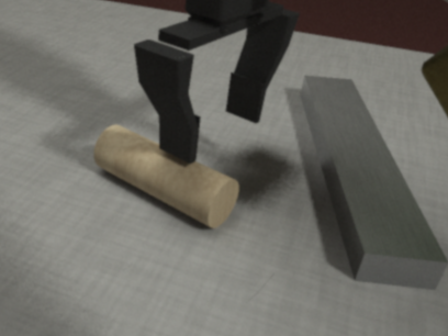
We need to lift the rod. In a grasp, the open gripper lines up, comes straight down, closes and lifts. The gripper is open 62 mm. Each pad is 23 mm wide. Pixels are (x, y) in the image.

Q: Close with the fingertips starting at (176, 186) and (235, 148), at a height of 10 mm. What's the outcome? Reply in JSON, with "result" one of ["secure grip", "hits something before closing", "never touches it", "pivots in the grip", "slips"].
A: {"result": "hits something before closing"}
